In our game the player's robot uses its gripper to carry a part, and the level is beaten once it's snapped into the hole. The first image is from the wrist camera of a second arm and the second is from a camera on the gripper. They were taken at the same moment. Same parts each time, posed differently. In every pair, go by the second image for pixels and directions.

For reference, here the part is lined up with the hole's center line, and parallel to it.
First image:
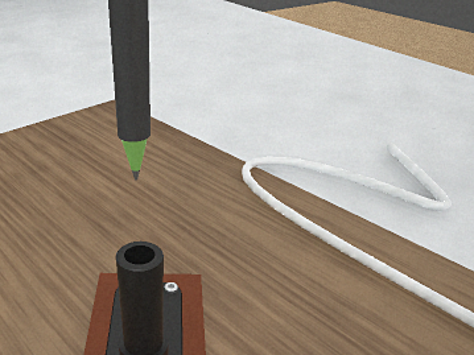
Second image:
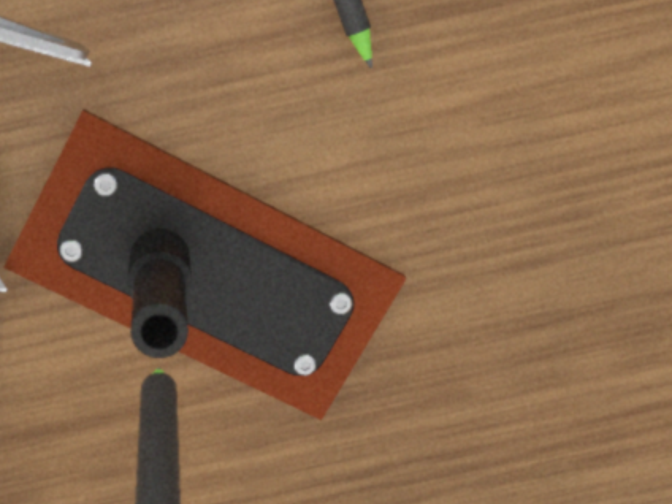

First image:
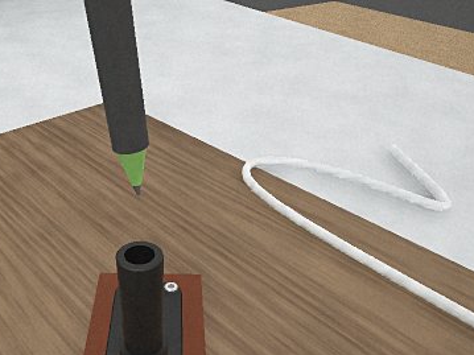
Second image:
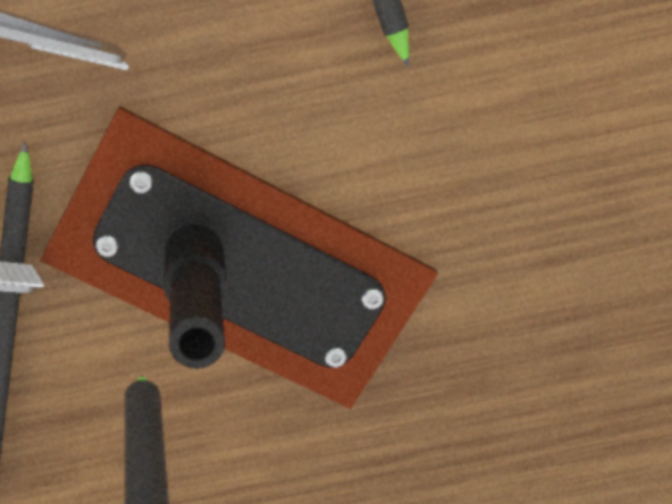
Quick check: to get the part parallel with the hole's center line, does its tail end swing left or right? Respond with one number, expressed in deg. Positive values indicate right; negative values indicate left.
-3

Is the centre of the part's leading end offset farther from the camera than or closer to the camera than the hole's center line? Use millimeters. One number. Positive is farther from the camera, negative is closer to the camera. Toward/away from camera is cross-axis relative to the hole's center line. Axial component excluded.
-4.5

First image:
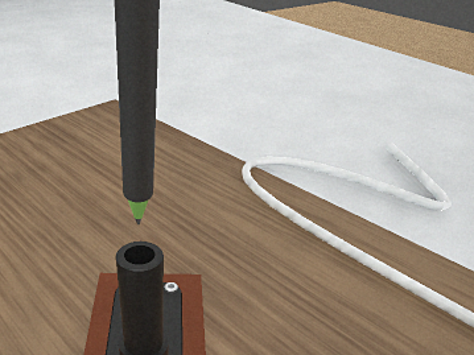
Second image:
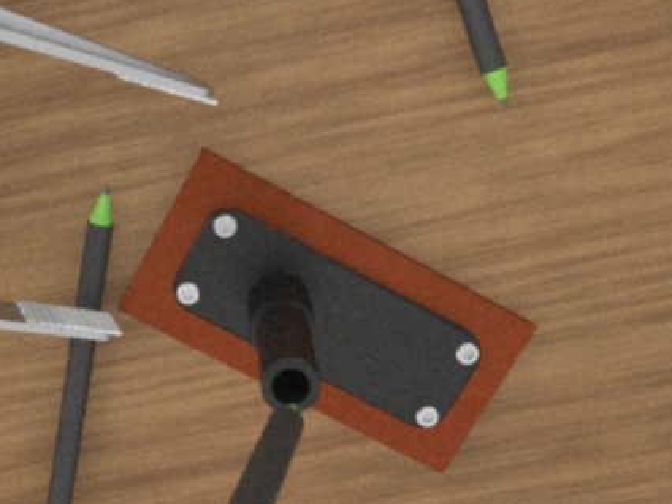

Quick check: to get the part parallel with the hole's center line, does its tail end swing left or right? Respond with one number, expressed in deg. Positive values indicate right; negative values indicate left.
+11

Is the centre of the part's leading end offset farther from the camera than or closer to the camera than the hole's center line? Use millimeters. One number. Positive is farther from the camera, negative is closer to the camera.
+0.1

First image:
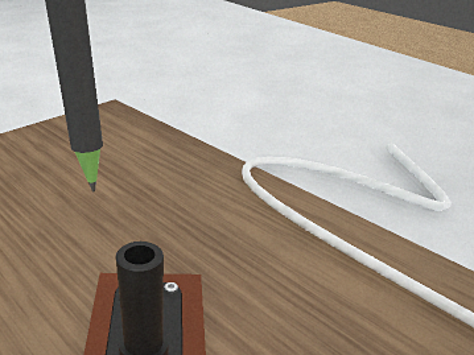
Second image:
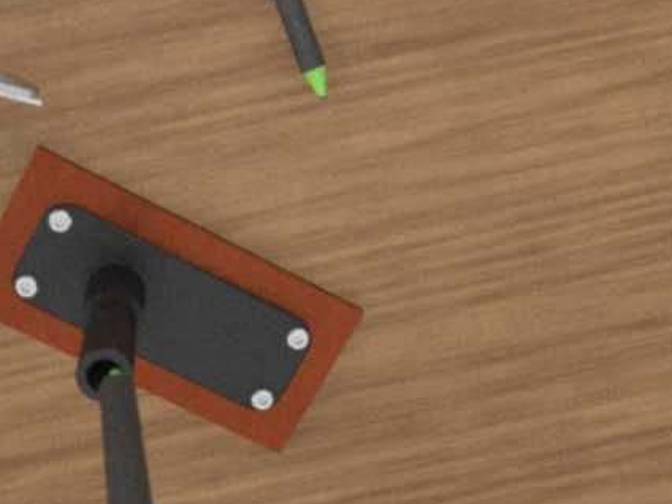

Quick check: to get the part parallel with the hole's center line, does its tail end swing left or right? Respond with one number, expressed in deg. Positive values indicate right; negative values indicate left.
-5

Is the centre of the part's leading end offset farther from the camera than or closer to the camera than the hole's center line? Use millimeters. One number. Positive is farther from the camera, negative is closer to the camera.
-10.8
